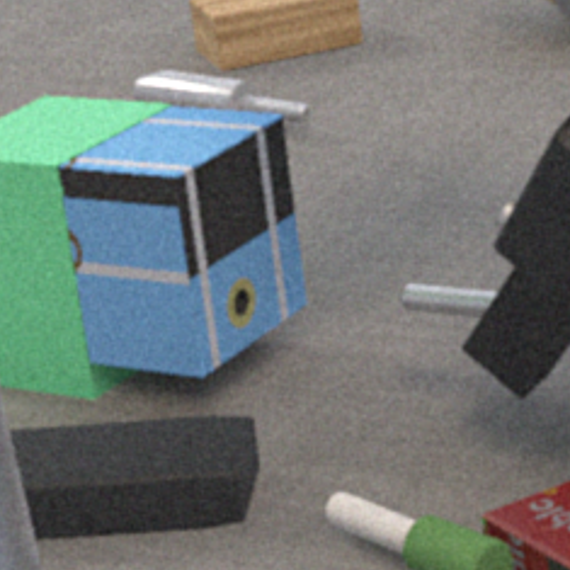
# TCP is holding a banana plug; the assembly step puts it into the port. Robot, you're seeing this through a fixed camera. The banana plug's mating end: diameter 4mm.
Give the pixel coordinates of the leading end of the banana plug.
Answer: (405, 297)
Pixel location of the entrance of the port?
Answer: (241, 302)
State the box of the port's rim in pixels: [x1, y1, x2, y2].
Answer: [233, 288, 249, 316]
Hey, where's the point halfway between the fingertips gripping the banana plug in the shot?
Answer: (534, 334)
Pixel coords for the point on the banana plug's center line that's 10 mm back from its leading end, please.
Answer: (464, 302)
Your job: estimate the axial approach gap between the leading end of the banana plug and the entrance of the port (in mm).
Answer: 30.1
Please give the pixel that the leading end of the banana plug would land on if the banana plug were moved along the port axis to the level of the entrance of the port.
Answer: (240, 279)
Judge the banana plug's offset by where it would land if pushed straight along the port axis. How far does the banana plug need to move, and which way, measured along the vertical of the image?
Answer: 3.6 mm toward the bottom
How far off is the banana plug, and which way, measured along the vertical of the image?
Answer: 3.6 mm toward the top
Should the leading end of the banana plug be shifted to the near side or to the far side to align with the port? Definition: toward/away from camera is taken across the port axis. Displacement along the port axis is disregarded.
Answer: Far side
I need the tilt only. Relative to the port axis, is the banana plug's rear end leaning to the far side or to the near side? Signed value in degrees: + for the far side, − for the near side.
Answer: 1
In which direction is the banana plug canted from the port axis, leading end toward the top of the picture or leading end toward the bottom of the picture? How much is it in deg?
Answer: 1° down
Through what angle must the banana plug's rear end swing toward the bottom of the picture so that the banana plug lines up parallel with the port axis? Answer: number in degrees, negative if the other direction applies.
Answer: 1
